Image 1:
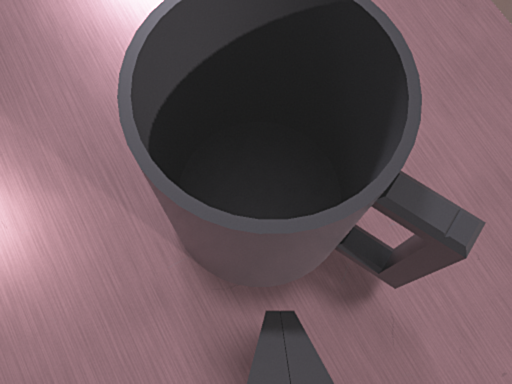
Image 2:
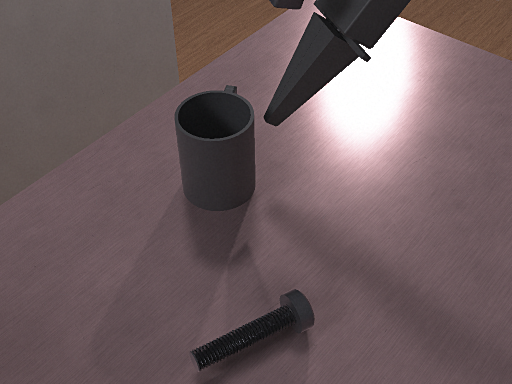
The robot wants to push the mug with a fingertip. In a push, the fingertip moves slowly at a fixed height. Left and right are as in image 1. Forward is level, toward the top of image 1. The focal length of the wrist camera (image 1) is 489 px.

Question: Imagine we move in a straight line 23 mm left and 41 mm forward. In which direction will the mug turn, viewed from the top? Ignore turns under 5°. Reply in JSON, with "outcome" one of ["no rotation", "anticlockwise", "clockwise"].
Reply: {"outcome": "clockwise"}

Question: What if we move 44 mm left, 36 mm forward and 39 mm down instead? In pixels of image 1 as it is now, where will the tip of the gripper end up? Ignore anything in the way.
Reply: [155, 239]

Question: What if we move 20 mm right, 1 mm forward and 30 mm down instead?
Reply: [331, 332]
